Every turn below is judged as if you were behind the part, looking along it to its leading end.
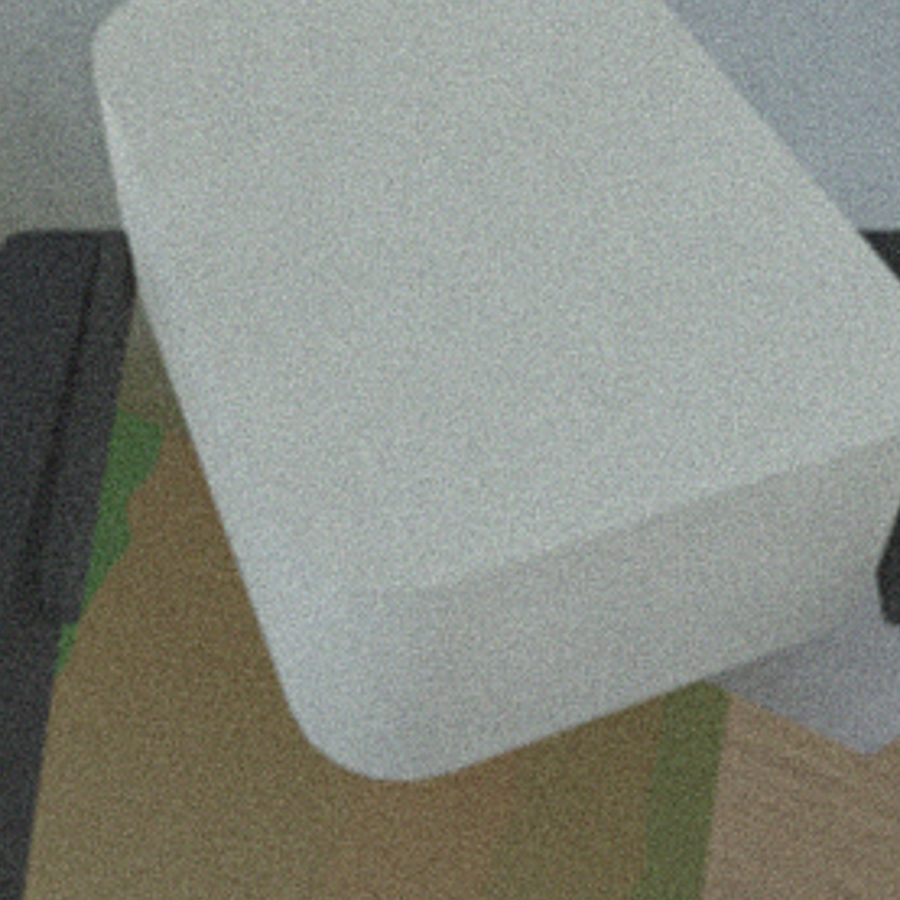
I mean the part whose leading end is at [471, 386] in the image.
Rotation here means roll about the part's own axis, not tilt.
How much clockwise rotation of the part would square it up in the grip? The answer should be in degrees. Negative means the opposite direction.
23
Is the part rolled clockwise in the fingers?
No
